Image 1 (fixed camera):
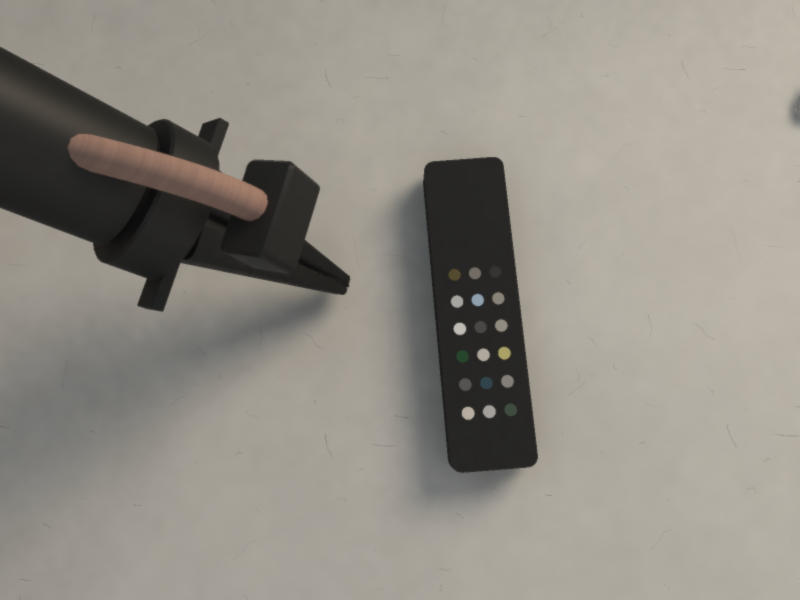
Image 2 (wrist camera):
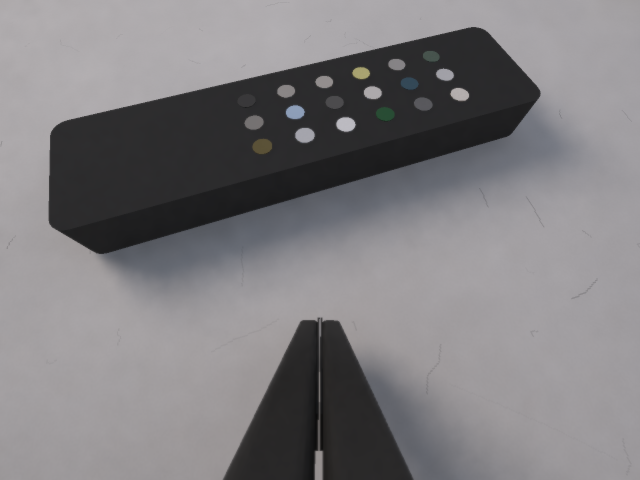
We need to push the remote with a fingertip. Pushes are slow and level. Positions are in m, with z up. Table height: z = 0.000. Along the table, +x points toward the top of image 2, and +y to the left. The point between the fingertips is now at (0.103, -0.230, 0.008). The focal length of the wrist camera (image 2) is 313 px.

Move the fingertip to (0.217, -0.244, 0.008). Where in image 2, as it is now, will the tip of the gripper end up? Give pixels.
(349, 76)

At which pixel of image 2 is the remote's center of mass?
(306, 129)

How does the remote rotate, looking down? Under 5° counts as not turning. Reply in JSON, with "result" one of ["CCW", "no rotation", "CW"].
{"result": "CCW"}
